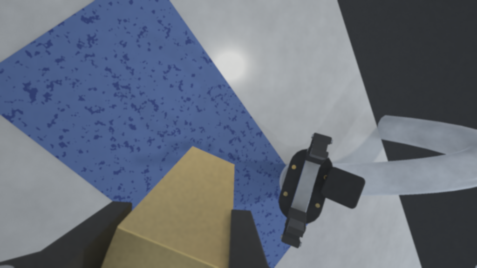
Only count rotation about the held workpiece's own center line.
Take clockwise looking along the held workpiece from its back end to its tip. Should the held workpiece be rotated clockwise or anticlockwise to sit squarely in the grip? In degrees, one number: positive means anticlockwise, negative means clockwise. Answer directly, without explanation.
20
